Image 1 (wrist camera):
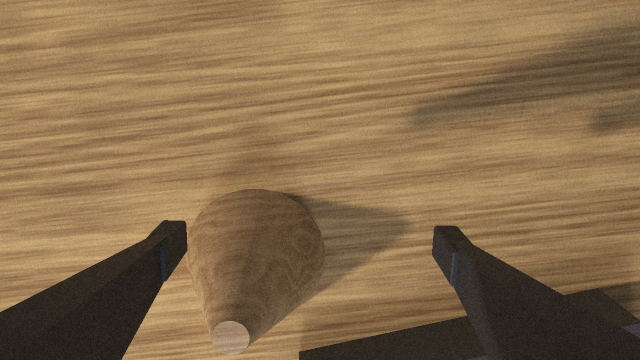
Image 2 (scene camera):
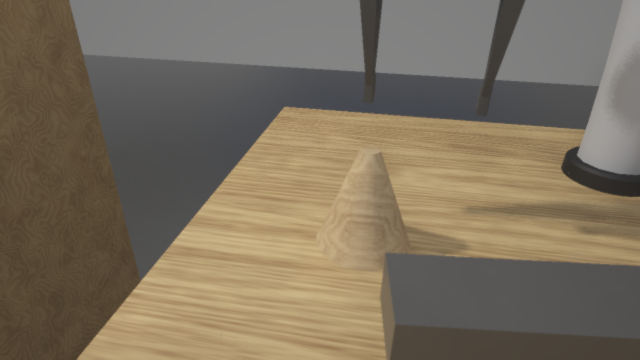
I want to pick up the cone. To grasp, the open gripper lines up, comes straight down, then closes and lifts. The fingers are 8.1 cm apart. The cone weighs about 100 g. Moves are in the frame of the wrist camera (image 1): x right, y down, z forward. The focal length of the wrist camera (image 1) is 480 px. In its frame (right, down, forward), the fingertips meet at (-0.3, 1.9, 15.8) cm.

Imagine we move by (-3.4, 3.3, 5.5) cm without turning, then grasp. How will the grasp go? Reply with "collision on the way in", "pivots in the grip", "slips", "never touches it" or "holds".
holds
